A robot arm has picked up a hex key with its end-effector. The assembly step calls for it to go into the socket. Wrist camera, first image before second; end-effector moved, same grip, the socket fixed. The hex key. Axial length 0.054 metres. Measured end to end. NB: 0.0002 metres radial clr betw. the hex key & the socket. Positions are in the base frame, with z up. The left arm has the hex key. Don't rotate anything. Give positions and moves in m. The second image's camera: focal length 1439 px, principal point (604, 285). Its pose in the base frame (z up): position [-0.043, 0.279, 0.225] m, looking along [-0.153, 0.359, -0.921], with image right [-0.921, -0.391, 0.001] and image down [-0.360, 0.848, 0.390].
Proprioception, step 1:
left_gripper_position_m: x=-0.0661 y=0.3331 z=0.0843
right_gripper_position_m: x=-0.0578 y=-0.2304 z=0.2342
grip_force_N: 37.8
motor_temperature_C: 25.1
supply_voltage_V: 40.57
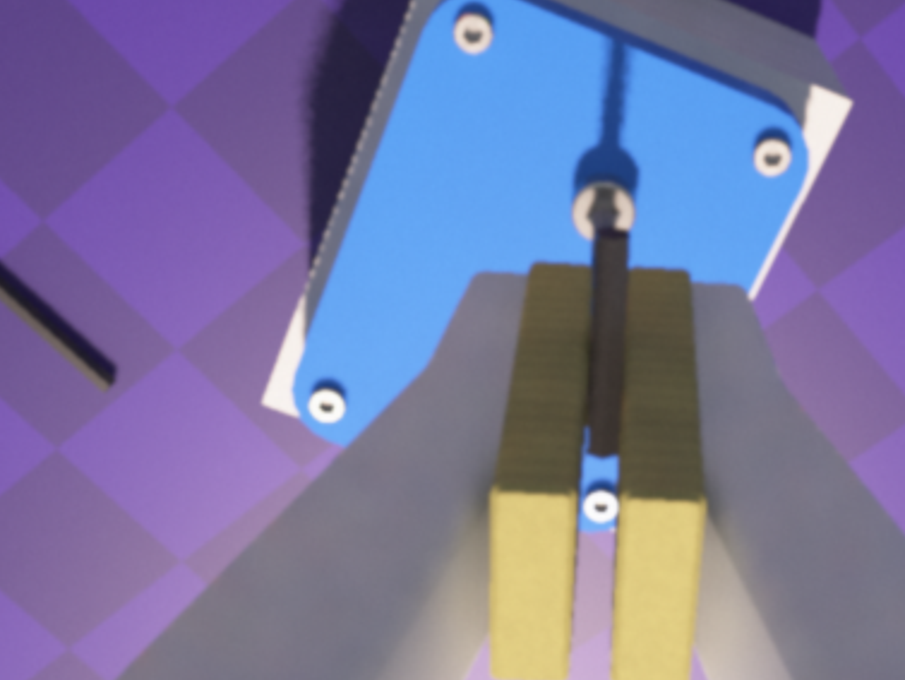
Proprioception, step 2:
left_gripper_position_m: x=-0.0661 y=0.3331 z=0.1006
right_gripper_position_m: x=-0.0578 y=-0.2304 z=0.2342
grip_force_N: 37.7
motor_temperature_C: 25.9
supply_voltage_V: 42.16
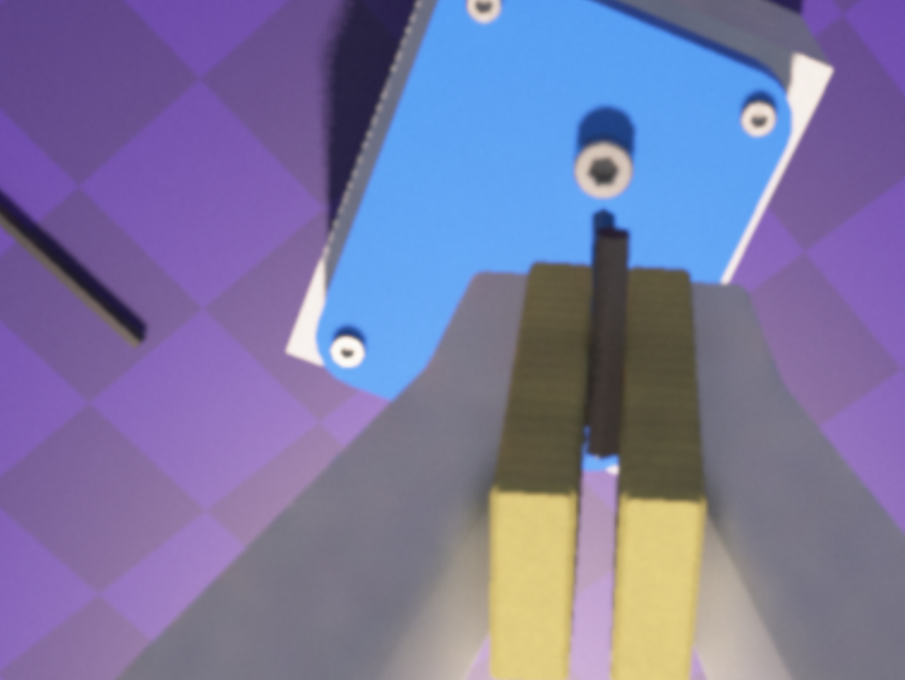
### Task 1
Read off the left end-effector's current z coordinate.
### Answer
0.1006
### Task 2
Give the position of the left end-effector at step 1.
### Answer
x=-0.0661 y=0.3331 z=0.0843
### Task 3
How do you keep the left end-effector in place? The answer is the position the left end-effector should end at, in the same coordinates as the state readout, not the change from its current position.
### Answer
x=-0.0661 y=0.3331 z=0.1006
